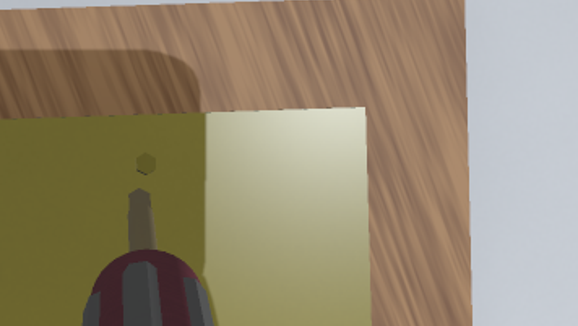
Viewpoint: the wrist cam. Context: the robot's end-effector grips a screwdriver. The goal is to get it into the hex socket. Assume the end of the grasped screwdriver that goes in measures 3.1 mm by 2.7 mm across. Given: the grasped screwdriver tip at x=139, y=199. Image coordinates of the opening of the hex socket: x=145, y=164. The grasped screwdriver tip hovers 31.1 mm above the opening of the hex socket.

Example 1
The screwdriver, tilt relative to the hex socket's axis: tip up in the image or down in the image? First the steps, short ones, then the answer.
Tip at x=139, y=199
50 mm back along its center line: x=147, y=301
If it were straight, that would be at x=114, y=229
The difference has a component of 72.8 px down in the image
At about 10.36 px/mm, that's 72.8 / 10.36 = 7.0 mm
Its tail end leans asin(7.0 / 50) = 8° that way, so its tip points up in the image
Answer: up

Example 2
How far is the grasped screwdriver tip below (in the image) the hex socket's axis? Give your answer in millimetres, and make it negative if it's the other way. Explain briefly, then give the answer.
Tip at x=139, y=199, hex socket at x=145, y=164
Gap along the axis ≈ 31.1 mm
Pushed straight in, it lands at x=149, y=187
Its miss has a component of 23.3 px down in the image
Scale that way ≈ 6.8 px/mm
Offset = 23.3 / 6.8 = 3.4 mm
Answer: 3.4

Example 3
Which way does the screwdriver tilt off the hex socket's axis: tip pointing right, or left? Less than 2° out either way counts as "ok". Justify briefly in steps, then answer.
Tip at x=139, y=199
50 mm back along its center line: x=147, y=301
If it were straight, that would be at x=114, y=229
The difference has a component of 32.2 px right
At about 10.43 px/mm, that's 32.2 / 10.43 = 3.1 mm
Its tail end leans asin(3.1 / 50) = 4° that way, so its tip points left
Answer: left
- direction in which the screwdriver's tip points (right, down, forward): [-0.08, -0.21, 0.98]
